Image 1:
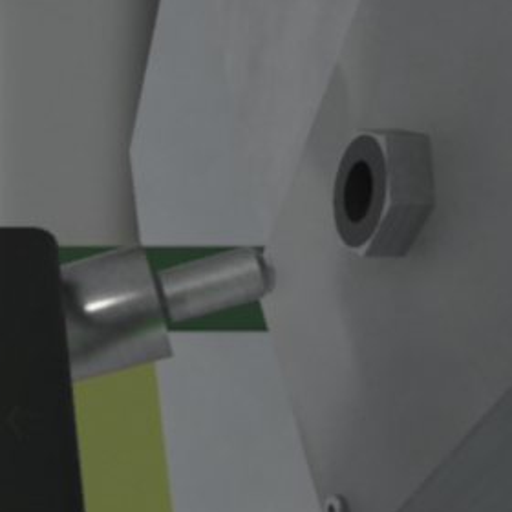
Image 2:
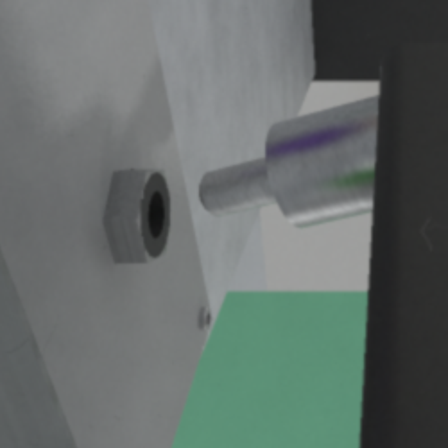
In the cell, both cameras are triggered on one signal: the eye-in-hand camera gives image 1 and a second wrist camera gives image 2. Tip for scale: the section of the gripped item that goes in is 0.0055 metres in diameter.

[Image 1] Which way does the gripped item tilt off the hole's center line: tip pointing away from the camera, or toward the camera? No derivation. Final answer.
toward
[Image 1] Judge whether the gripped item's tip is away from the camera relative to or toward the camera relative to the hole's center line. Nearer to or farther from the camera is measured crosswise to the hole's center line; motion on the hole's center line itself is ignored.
away
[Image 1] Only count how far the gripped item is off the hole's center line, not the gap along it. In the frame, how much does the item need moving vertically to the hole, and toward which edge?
7.6 mm, toward the top edge
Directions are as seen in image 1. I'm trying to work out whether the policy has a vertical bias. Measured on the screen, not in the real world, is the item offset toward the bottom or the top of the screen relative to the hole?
Bottom
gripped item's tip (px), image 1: (264, 269)
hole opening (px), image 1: (358, 192)
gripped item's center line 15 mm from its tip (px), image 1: (120, 309)
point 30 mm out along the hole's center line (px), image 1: (54, 192)
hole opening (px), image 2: (156, 214)
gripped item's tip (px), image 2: (207, 195)
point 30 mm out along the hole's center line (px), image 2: (390, 214)
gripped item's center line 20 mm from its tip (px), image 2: (364, 156)
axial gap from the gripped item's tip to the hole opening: 8.6 mm
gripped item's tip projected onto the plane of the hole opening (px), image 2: (135, 195)
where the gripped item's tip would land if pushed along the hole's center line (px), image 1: (348, 269)
